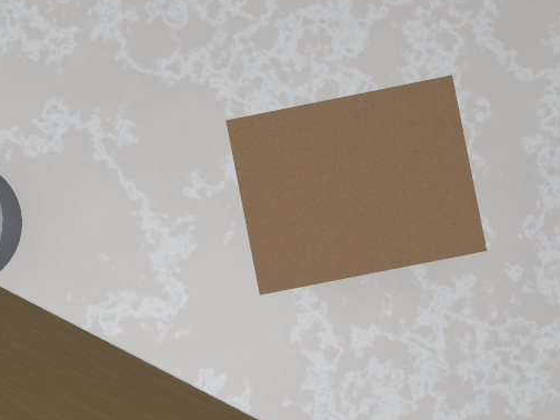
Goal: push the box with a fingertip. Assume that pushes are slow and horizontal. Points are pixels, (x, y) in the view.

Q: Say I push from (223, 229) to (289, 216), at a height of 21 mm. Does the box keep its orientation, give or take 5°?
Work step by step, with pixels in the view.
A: In the view, it goes mostly right.
The center of mass is at (355, 198). Projected to the push's height, it's at (355, 203).
The push's line passes through the center of mass.
Pushing right, through the center of mass, slides it with almost no turn.
Answer: Yes
